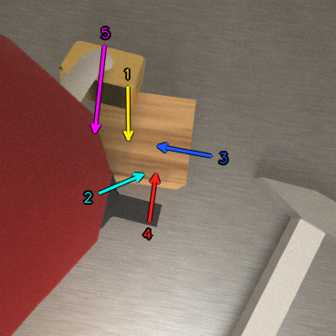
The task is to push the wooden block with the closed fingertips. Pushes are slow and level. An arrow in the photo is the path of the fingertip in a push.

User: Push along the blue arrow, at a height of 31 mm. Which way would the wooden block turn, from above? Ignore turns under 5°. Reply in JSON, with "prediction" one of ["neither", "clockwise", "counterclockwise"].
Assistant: {"prediction": "neither"}

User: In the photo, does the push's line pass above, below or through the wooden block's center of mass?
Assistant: Through it

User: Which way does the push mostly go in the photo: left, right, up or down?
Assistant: left
